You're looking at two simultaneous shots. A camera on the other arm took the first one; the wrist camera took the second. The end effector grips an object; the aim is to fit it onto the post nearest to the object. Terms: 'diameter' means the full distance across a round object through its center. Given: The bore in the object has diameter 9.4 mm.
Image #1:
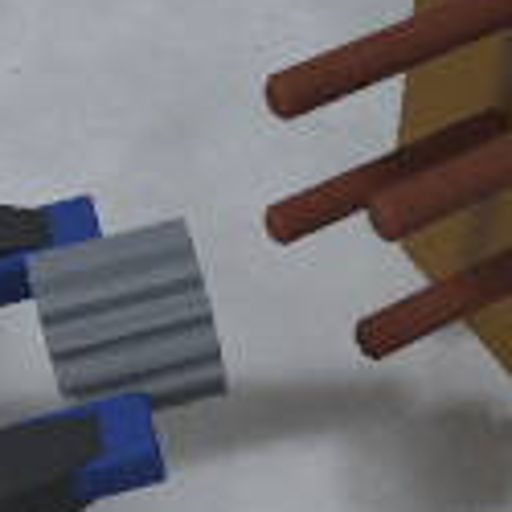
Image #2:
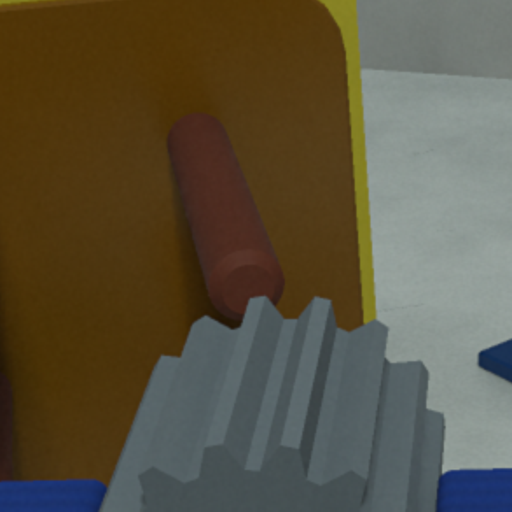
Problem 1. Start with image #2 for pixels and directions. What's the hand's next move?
Swing the object's rear end 16° to the right, pivoting on its leading end. Shift the object 1 mm nearer to the camera. Then slide it straight on.
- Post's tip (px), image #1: (376, 222)
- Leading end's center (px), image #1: (205, 306)
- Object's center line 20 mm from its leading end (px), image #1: (68, 341)
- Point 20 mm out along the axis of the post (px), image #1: (261, 275)
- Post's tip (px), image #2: (248, 289)
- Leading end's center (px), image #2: (293, 431)
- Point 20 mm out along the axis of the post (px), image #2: (276, 372)
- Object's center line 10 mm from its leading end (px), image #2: (277, 499)
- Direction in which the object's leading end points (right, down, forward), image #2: [0.00, -0.32, 0.95]
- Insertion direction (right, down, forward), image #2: [-0.28, -0.23, 0.93]
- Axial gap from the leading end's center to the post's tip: 29 mm
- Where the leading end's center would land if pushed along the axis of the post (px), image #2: (248, 300)
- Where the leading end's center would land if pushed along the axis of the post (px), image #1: (376, 227)

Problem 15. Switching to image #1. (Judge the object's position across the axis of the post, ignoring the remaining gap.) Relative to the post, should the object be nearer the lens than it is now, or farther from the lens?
Nearer

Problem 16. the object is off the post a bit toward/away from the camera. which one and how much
away, 1 mm

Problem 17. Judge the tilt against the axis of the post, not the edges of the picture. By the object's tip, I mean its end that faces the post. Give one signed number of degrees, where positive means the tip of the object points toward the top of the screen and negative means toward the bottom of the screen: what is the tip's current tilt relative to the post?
-10

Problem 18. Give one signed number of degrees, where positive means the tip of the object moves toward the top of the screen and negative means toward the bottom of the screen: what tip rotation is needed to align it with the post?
10
